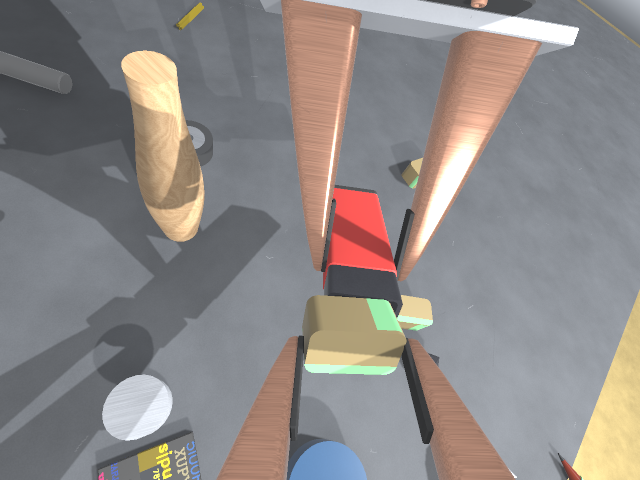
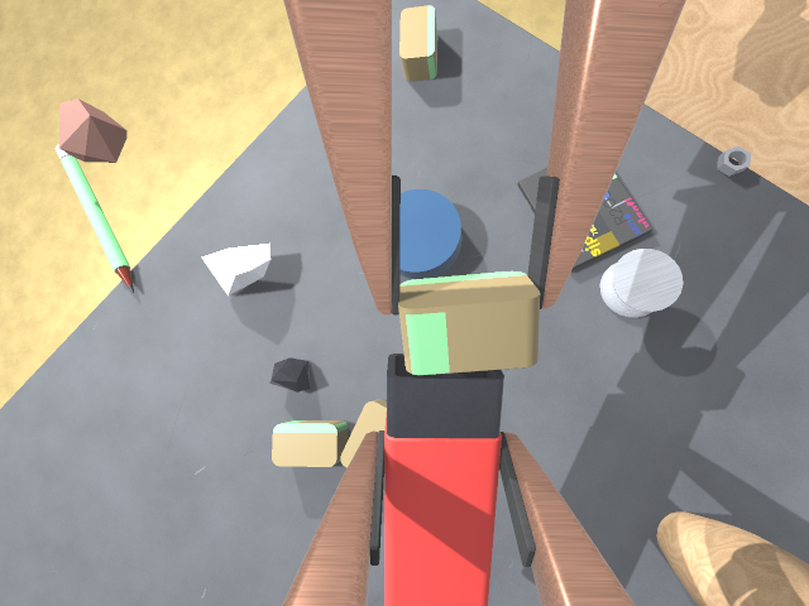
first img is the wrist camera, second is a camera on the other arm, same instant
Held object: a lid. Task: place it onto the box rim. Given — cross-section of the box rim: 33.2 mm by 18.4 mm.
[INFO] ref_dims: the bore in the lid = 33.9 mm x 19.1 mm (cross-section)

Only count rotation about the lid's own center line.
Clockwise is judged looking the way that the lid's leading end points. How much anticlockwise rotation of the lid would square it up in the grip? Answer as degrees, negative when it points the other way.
+9
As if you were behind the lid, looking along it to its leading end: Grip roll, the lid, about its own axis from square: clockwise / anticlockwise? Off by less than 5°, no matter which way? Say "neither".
Clockwise
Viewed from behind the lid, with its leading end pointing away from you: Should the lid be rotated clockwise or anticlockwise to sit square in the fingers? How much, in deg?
Anticlockwise, 9°
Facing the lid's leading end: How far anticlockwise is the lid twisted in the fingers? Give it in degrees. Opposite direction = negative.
+9
